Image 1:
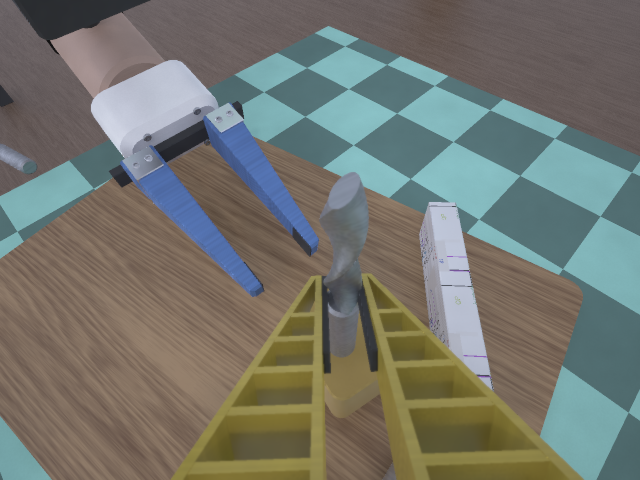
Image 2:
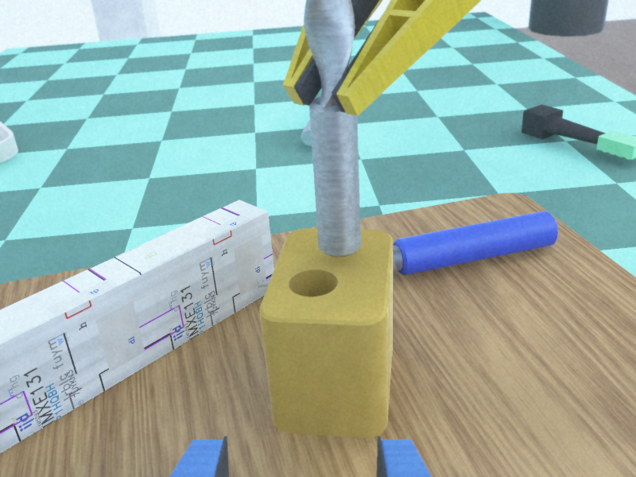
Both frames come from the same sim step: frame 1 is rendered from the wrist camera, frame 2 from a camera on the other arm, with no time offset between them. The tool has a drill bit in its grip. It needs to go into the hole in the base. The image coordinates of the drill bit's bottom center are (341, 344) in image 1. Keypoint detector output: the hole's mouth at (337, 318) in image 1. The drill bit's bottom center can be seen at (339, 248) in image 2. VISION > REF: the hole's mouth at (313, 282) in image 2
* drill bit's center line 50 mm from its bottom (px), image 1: (342, 289)
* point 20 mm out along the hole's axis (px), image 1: (337, 299)
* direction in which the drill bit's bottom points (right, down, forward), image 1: [0.04, 0.58, 0.81]
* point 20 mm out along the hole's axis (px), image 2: (308, 217)
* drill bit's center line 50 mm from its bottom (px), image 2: (331, 73)
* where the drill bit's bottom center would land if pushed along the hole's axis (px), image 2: (340, 260)
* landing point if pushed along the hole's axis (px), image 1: (341, 347)
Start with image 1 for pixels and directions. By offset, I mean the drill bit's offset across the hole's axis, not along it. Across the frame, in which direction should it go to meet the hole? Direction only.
left
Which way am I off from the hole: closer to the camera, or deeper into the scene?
Closer to the camera.
